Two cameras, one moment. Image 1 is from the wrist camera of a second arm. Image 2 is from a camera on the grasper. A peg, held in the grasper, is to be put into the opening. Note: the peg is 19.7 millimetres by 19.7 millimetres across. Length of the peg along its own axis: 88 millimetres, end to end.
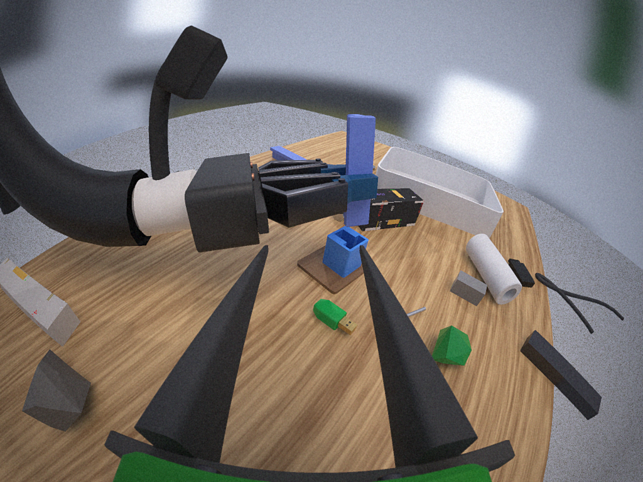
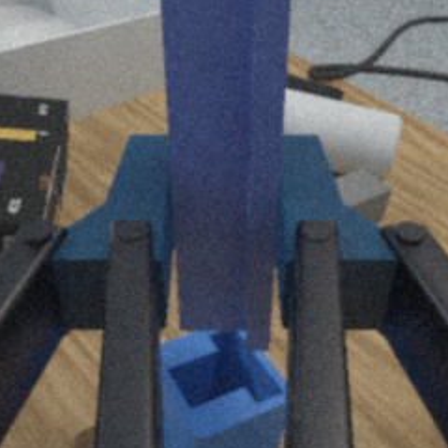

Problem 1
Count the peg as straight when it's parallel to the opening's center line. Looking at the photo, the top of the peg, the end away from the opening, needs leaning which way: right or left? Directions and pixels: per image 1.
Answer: right

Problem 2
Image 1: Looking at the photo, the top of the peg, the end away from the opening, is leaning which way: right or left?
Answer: left

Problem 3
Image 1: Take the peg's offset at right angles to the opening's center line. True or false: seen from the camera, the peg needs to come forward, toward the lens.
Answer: True

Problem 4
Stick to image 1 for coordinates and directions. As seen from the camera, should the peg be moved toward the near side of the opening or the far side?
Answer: near

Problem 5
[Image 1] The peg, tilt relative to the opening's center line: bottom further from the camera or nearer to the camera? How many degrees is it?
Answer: nearer, 5°

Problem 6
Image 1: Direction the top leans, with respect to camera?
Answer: Away from the camera.

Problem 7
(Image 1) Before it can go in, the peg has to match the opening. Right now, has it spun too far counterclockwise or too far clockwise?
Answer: clockwise

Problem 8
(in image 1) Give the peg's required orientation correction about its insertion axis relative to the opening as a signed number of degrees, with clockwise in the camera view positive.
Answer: -31°
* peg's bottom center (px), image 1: (352, 221)
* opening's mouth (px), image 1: (348, 237)
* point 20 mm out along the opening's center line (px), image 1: (352, 218)
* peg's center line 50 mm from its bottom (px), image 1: (355, 163)
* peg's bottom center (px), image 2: (223, 318)
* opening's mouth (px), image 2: (219, 372)
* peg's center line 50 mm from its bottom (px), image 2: (223, 140)
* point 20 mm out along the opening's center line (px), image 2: (232, 311)
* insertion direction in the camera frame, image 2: [-0.15, 0.87, 0.47]
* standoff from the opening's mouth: 16.4 mm
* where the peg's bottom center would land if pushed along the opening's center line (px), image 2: (213, 367)
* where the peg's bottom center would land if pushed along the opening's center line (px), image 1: (349, 236)

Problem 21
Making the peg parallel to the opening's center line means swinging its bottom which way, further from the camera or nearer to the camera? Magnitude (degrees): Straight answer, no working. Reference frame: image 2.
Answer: nearer, 7°

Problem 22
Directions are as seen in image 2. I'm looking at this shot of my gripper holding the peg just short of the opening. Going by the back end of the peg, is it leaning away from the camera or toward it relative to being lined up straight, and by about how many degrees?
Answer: Toward the camera, 7°
